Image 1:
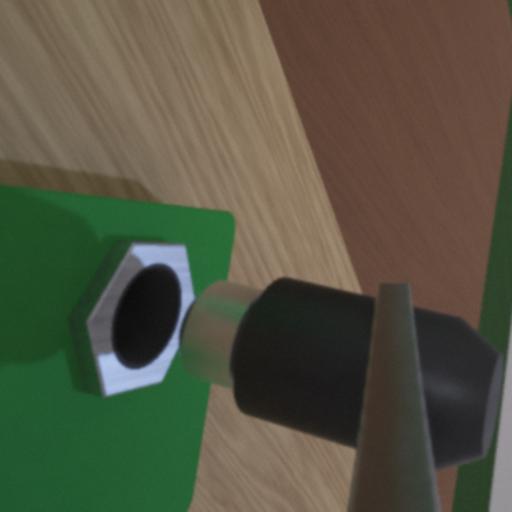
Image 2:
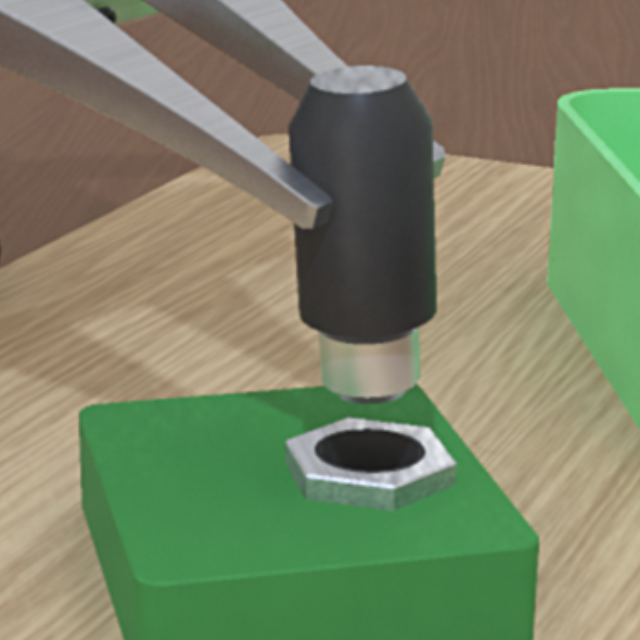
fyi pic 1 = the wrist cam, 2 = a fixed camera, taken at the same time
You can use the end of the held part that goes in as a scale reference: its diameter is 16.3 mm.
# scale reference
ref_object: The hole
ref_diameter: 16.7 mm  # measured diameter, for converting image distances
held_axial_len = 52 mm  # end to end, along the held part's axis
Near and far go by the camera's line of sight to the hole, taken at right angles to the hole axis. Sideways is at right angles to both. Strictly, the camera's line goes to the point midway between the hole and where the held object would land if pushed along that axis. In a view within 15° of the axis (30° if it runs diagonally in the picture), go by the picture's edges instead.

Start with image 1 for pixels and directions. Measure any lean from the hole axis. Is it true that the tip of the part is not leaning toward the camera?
No
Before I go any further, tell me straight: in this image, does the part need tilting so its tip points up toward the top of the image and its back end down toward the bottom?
No
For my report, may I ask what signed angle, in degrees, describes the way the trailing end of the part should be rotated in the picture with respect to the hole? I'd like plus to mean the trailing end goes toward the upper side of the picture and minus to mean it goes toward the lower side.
+3.8°
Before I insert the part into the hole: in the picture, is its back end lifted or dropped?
Dropped
